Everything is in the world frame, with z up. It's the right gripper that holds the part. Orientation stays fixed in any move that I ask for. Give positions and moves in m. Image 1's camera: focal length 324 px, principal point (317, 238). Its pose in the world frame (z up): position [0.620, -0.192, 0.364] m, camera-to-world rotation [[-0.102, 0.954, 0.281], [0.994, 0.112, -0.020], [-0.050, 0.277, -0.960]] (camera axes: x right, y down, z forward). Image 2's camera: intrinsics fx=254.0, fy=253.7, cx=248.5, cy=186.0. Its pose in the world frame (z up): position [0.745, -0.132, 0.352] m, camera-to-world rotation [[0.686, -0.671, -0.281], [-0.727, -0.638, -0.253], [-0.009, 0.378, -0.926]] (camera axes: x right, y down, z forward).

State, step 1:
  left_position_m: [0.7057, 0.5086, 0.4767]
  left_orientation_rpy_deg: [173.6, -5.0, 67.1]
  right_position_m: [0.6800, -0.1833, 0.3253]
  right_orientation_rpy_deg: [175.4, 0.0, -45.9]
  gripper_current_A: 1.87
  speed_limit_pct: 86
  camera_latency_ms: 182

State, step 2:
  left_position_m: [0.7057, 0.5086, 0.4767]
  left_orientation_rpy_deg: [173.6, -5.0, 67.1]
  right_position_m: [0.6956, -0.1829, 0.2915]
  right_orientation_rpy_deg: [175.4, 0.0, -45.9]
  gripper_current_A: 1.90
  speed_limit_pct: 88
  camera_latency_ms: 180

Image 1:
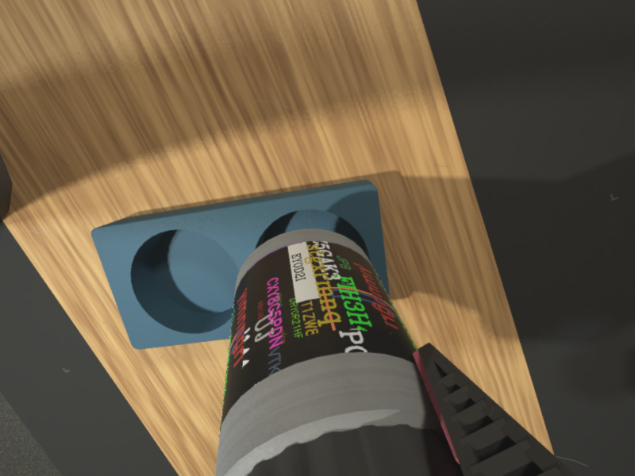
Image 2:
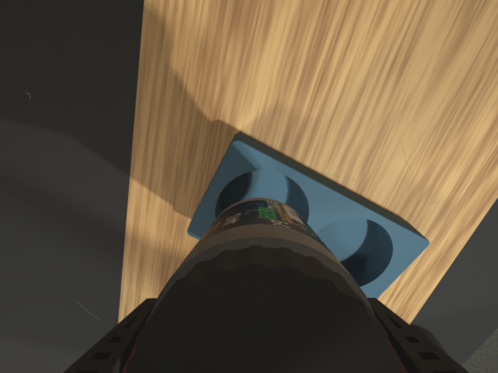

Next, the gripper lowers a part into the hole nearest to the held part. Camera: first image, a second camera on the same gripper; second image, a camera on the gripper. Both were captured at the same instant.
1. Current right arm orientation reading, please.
[175.4, 0.0, -45.9]
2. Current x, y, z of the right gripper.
[0.6956, -0.1829, 0.2915]
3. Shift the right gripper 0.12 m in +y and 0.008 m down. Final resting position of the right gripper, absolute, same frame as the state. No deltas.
[0.6956, -0.0629, 0.2835]
